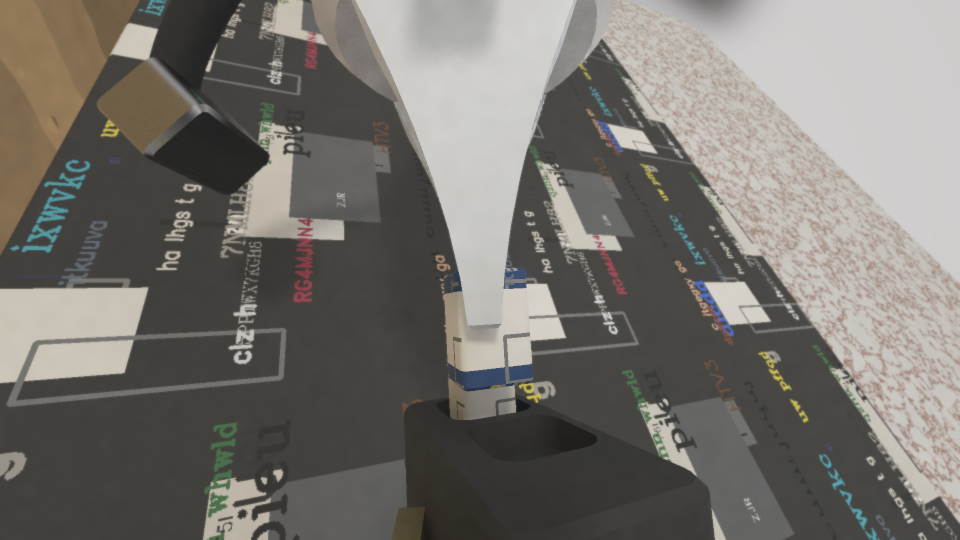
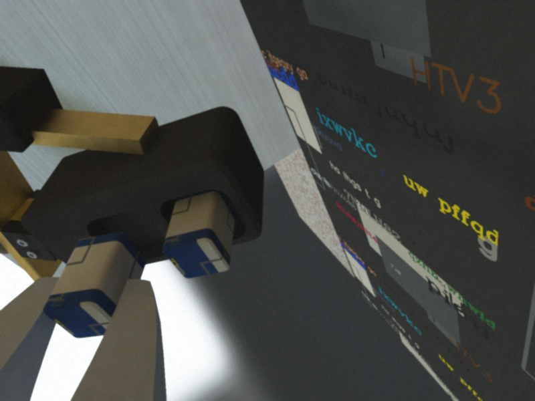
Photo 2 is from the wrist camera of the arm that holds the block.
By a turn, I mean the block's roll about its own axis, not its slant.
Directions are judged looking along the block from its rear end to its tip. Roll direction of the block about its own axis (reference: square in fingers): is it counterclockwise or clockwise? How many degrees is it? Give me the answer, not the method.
Counterclockwise, 16.5°
